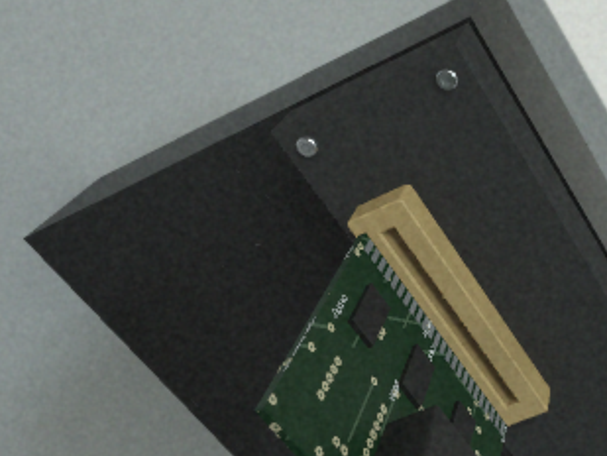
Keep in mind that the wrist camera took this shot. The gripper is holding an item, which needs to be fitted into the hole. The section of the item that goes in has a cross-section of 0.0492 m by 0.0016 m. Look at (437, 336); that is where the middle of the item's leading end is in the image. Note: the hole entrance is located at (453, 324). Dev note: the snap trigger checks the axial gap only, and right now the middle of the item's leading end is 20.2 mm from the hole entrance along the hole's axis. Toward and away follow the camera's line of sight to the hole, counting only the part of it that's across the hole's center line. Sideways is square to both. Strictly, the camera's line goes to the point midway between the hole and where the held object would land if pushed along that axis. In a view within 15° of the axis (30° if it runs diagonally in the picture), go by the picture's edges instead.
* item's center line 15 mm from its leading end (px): (419, 387)
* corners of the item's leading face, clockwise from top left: (360, 237), (367, 233), (505, 422), (498, 425)
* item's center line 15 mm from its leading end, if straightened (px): (419, 388)
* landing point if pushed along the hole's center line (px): (458, 277)

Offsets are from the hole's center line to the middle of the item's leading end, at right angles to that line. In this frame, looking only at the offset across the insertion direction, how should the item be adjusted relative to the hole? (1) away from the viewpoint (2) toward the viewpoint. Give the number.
1

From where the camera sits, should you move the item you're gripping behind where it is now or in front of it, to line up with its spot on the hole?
Behind

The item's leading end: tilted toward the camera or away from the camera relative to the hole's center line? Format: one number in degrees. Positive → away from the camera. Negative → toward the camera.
0.2
